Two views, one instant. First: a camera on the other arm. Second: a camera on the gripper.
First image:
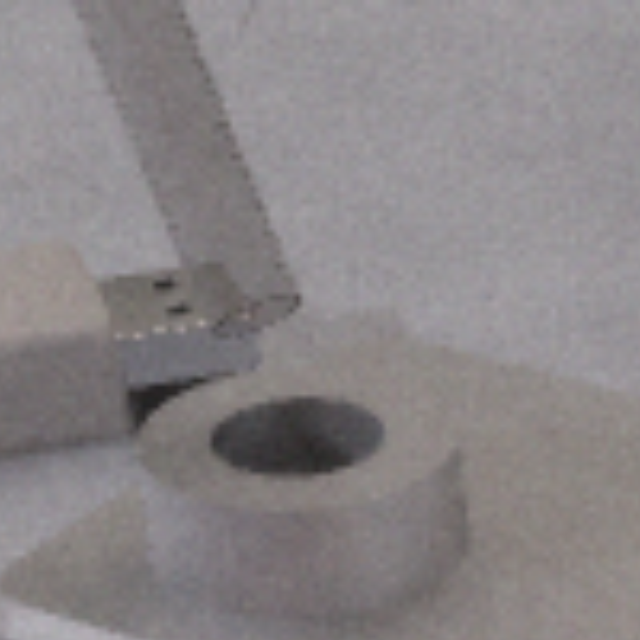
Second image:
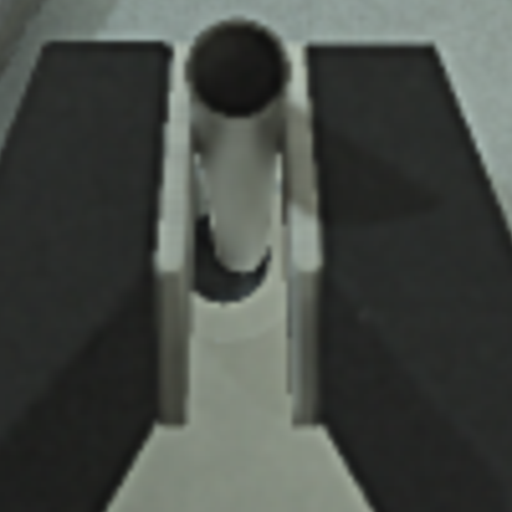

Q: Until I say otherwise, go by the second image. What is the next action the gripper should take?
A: Swing the held object's back end 18 degrees toward the bottom of the picture, pivoting on its tip. Shift the held object 2 mm to the left and 3 mm toward the bottom of the picture. Then guide it straight in.
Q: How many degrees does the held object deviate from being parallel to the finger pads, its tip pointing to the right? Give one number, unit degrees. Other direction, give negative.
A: 0
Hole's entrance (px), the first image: (298, 436)
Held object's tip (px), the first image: (256, 316)
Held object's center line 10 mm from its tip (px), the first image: (188, 153)
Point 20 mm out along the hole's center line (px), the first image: (259, 107)
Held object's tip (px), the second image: (241, 245)
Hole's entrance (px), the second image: (224, 257)
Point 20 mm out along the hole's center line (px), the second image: (222, 303)
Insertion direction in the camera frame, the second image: [0.02, 0.00, 1.00]
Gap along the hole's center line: 6 mm
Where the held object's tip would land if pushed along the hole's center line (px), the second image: (240, 232)
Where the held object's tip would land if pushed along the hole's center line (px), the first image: (268, 416)
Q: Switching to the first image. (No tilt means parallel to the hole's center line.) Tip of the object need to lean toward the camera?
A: No
